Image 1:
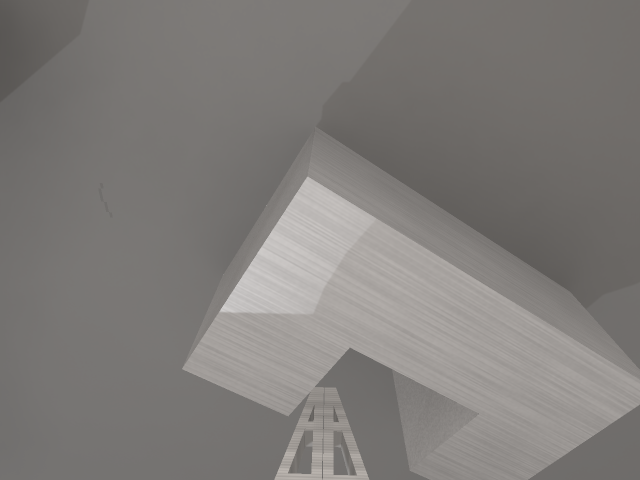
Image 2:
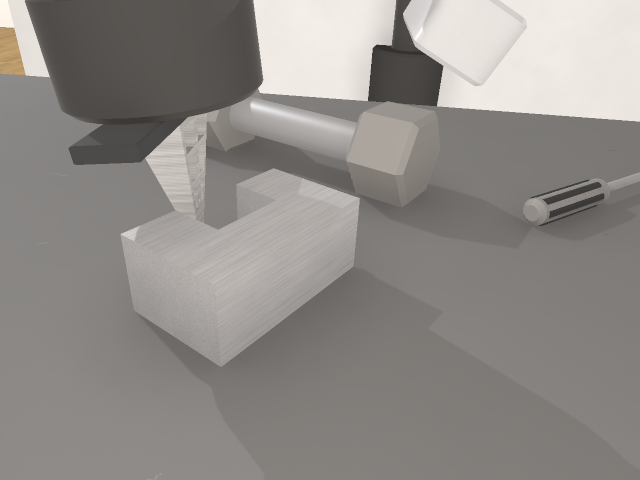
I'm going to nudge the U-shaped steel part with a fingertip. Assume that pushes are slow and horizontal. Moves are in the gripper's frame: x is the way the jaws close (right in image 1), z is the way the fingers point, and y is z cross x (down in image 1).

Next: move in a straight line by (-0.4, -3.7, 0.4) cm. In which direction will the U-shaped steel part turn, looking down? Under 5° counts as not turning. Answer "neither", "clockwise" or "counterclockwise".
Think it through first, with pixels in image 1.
The push goes from (324, 391) to (310, 281).
In image 1, it goes mostly up.
The center of mass is at (413, 315). Projected to the push's height, it's at (410, 304).
The push's line passes left of the center of mass.
Pushing up, left of the center of mass, turns it clockwise.
Answer: clockwise

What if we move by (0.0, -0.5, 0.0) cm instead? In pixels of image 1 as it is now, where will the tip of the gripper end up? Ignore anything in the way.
(324, 380)

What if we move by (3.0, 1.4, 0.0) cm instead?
(421, 422)
